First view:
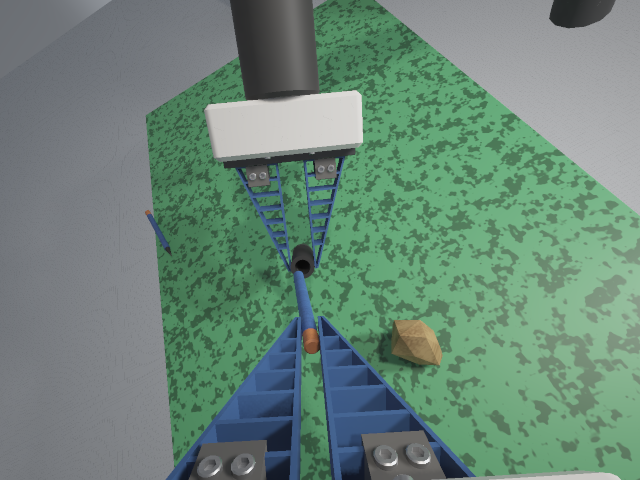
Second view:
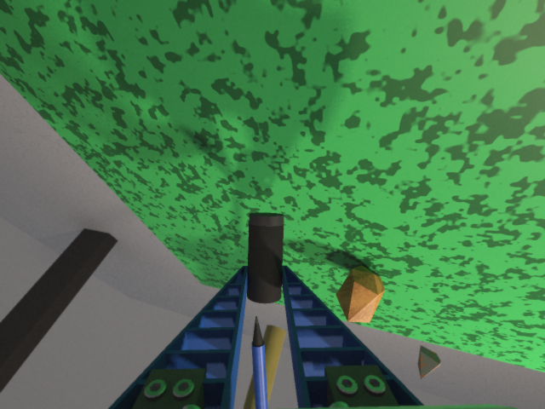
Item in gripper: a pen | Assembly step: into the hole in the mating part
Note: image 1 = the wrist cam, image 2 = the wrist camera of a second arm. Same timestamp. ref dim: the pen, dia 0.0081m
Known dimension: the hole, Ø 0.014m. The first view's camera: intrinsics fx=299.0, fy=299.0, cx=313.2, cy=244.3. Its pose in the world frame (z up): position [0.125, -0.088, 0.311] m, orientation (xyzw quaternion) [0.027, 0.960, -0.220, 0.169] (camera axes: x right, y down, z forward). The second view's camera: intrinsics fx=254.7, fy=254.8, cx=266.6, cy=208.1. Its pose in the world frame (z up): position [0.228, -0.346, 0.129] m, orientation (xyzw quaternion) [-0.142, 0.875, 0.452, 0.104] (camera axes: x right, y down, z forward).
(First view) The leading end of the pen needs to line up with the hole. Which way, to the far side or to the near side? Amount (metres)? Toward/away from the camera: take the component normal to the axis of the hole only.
0.0020 m to the far side

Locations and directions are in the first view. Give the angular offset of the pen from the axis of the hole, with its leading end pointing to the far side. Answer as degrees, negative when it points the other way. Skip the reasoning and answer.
-1.4

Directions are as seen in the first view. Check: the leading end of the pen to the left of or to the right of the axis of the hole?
Left

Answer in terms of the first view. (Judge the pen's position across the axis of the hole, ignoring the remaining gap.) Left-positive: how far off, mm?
4.8 mm

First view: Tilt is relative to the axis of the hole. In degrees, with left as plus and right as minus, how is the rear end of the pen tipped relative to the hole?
-4.9°

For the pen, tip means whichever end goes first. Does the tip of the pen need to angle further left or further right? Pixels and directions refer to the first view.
Further right

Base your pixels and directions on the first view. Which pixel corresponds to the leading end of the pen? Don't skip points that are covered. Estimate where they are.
(296, 268)

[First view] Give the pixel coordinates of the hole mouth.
(302, 267)

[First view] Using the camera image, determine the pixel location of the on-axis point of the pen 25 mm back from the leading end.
(298, 278)

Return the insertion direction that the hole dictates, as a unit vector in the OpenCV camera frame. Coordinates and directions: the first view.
[-0.03, -0.21, 0.98]

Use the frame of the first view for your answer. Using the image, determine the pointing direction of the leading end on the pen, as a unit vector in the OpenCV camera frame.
[-0.12, -0.24, 0.96]

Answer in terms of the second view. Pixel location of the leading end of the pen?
(256, 316)

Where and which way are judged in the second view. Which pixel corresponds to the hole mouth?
(264, 295)

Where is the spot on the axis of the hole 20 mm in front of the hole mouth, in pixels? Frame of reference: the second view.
(263, 326)

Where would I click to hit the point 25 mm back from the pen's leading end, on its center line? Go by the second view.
(258, 354)

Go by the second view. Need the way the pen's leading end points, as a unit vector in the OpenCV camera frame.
[-0.05, -0.99, -0.11]

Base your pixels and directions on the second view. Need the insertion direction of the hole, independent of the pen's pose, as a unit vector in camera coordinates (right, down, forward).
[0.03, -1.00, -0.07]

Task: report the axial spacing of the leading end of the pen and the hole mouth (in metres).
0.0118

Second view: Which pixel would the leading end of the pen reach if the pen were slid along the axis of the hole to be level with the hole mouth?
(256, 297)

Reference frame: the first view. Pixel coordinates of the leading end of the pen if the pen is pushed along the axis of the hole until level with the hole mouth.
(297, 264)

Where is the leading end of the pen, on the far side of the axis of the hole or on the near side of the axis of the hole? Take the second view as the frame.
Near side

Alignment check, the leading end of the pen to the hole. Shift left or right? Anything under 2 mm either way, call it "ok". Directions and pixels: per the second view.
Right
